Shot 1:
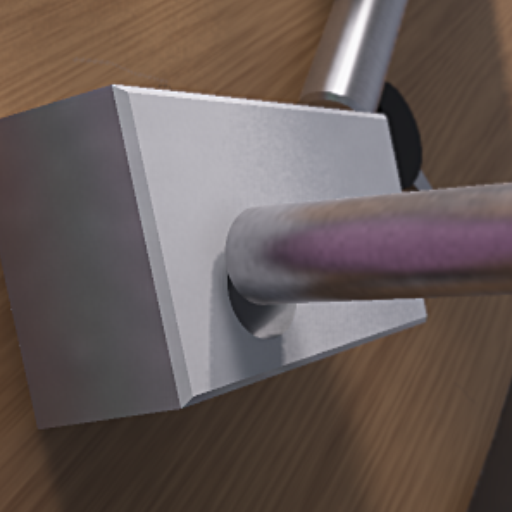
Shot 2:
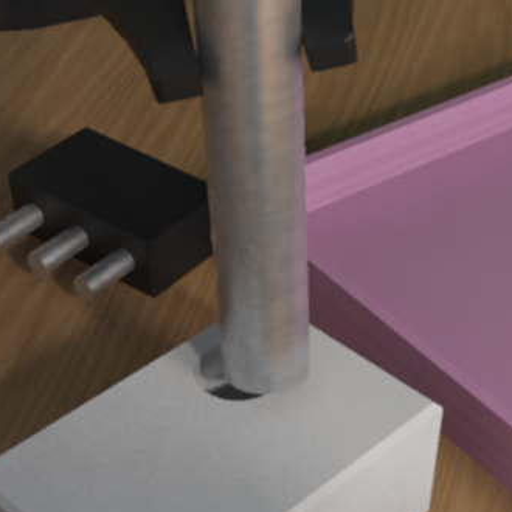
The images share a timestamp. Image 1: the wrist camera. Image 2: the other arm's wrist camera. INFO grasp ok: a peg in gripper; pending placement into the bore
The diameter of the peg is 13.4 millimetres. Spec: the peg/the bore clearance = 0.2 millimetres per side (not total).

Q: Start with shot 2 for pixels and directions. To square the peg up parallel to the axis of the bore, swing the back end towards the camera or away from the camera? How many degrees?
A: 7° towards
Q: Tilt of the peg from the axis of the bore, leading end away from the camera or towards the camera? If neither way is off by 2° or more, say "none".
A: towards
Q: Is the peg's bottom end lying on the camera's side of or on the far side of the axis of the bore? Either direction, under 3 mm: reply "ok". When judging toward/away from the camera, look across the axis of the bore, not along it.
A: ok
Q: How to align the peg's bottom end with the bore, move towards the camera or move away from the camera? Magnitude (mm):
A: 2.2 mm away
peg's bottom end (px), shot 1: x=262, y=255
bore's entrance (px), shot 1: x=264, y=289
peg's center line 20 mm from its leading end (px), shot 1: x=388, y=246
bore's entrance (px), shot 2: x=238, y=371
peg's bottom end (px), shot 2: x=266, y=368
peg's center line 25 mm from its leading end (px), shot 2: x=258, y=218
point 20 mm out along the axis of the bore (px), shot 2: x=234, y=264
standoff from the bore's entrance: 2.3 mm
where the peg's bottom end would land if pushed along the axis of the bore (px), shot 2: x=266, y=380
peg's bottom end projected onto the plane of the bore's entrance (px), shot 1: x=248, y=258
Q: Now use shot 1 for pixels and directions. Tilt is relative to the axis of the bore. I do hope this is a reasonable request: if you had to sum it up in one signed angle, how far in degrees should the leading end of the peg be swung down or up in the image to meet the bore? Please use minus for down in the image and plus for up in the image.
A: -6°
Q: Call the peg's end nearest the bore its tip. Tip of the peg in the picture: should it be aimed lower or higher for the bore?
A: lower
